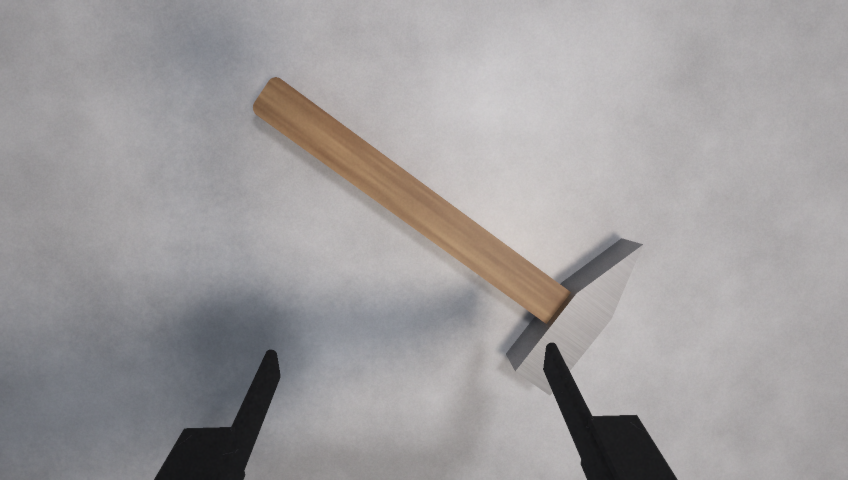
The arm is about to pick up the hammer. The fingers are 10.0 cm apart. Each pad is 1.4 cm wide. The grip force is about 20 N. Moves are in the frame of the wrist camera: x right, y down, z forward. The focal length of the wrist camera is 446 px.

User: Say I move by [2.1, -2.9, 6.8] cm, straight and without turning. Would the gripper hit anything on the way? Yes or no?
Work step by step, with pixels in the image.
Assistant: Path of the gripper's tip: [412, 361] to [455, 271]
Height above the table: 6.7 cm to -0.3 cm
After 5.4 cm, a finger hits the hammer at [551, 303].
Answer: Yes
